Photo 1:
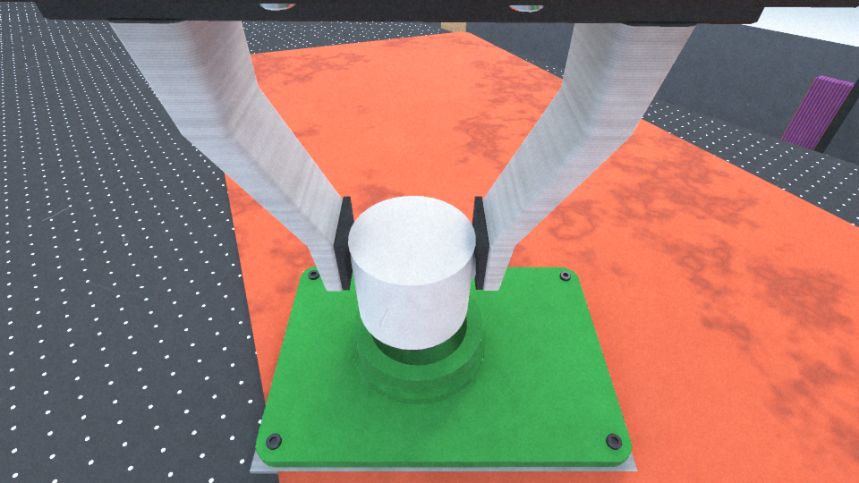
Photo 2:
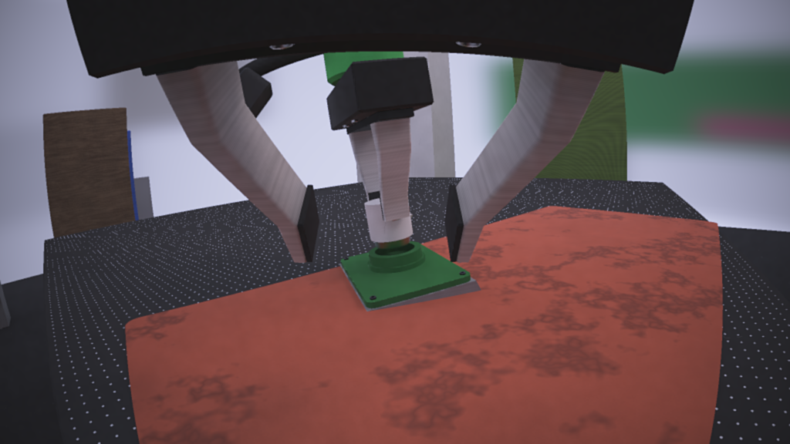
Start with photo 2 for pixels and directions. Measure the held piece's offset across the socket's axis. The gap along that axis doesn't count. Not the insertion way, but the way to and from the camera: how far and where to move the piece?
1.4 mm closer to the camera
